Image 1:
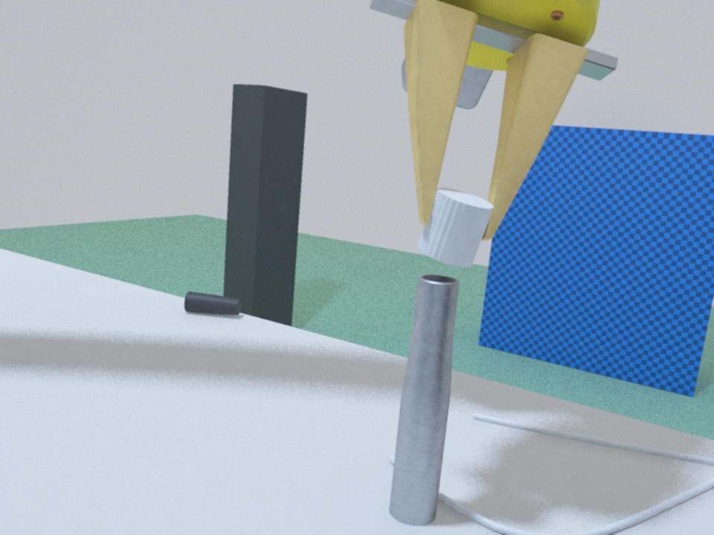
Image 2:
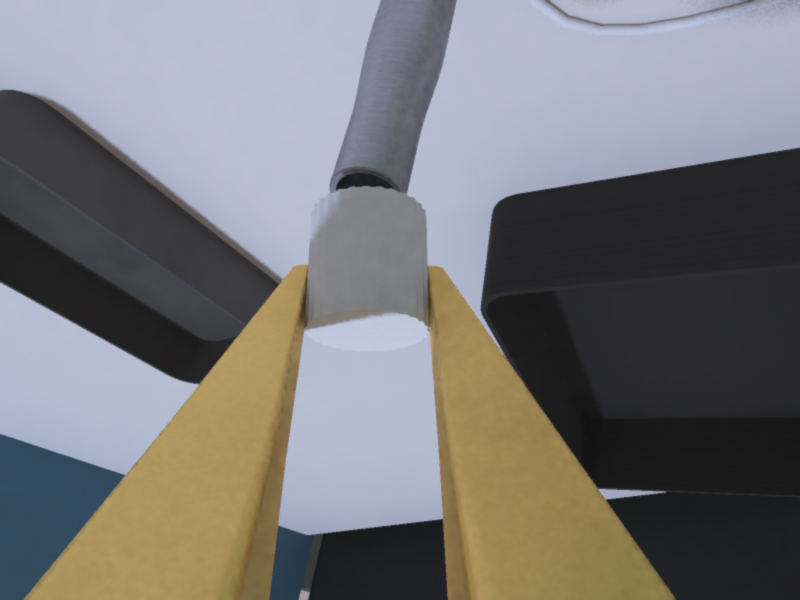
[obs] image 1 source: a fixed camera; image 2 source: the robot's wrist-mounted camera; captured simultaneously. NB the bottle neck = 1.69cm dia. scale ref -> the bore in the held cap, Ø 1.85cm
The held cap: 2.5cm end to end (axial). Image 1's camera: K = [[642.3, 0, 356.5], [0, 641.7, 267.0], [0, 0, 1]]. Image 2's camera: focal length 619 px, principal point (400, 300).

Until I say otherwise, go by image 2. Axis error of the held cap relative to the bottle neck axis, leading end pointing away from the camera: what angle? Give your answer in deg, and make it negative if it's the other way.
-7.7
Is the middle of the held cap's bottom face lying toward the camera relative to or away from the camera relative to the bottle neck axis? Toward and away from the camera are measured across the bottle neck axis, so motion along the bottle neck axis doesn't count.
toward
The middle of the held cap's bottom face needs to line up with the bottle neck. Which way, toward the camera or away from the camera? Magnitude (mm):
away, 4.5 mm
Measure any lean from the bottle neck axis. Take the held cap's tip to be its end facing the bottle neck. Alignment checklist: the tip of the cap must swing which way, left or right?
right
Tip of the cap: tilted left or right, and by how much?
Left by 11.9°
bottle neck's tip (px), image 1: (438, 278)
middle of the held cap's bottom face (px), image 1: (444, 254)
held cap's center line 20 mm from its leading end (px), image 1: (461, 209)
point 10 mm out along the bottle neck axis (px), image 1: (441, 254)
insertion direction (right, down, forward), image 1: [-0.09, 0.98, 0.19]
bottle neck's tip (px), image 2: (366, 195)
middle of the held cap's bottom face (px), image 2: (369, 217)
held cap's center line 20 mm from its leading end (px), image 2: (367, 308)
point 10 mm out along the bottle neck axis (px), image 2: (357, 231)
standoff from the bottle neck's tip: 9.3 mm
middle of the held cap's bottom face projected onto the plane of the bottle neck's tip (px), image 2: (377, 184)
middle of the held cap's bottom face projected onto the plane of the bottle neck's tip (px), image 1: (442, 276)
